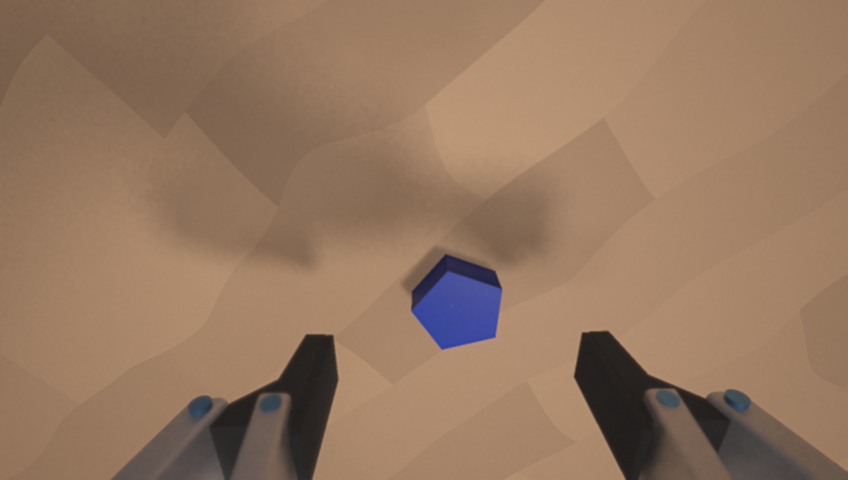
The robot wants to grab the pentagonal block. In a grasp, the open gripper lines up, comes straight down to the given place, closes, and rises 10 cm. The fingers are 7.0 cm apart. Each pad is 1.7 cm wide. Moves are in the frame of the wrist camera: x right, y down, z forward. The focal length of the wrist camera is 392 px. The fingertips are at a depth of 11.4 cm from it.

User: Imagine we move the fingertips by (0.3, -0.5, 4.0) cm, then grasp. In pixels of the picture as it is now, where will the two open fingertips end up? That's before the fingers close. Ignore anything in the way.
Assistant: (365, 312) and (543, 310)

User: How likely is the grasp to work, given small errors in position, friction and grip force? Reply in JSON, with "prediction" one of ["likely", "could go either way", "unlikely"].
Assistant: {"prediction": "likely"}

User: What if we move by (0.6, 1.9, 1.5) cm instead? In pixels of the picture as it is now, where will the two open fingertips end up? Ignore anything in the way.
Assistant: (365, 403) and (577, 400)

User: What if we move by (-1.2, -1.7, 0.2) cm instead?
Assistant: (299, 298) and (535, 295)

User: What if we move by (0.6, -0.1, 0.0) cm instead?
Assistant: (358, 354) and (598, 351)

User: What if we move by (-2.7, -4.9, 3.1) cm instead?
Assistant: (280, 199) and (470, 197)

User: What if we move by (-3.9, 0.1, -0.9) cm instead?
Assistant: (184, 369) and (444, 366)

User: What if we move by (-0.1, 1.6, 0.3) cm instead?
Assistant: (336, 406) and (570, 403)
